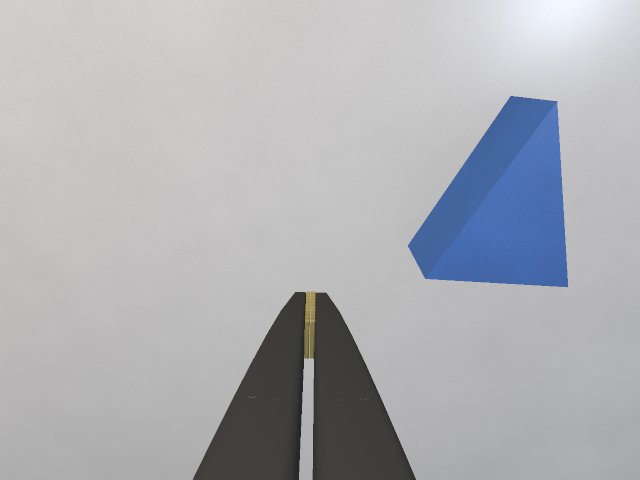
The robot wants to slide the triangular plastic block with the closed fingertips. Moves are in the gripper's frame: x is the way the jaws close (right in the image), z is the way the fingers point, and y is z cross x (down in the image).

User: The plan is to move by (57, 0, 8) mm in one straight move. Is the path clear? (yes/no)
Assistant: yes
